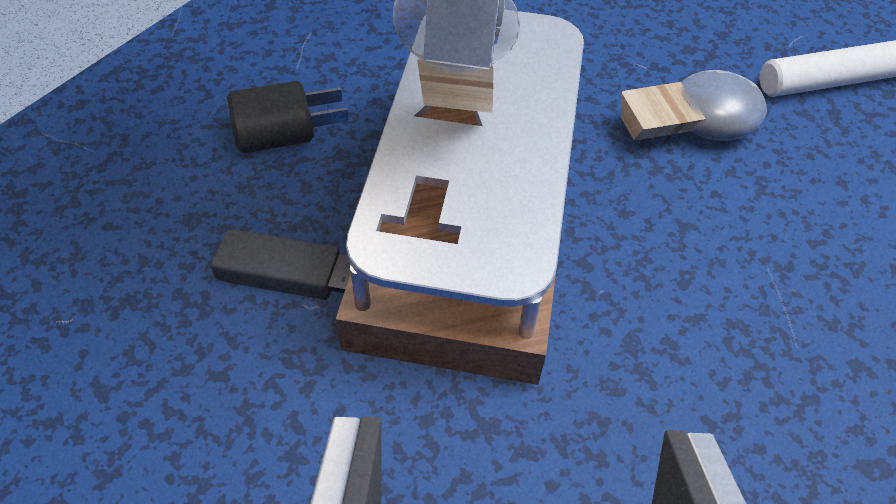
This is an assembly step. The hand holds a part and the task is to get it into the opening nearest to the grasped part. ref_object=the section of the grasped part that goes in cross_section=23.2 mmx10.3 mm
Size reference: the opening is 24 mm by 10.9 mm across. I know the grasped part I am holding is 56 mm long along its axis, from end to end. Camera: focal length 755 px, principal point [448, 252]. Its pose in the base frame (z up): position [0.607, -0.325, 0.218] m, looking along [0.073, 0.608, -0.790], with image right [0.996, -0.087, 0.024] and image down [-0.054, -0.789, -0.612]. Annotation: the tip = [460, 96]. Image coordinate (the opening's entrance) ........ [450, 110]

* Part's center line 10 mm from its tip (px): [459, 79]
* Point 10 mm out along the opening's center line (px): [451, 87]
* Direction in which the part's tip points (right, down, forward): [0.05, 0.34, 0.94]
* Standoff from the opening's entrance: 7.7 mm
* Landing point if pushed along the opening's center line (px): [459, 113]
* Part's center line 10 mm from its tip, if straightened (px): [461, 72]
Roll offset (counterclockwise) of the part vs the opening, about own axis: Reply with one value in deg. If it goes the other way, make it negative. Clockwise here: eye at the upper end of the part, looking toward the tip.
1.2
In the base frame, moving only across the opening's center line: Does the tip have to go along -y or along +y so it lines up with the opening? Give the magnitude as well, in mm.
1.7 mm +y
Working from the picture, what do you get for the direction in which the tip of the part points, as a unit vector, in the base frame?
[0.10, 0.30, -0.95]
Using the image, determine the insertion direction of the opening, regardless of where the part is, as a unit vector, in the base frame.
[0.00, 0.00, -1.00]
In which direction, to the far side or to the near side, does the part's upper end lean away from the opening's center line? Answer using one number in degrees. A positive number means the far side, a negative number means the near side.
-18.3
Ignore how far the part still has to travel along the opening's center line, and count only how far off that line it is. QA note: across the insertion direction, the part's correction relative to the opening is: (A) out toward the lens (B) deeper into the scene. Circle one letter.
B
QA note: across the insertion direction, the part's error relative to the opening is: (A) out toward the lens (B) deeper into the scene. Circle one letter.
A
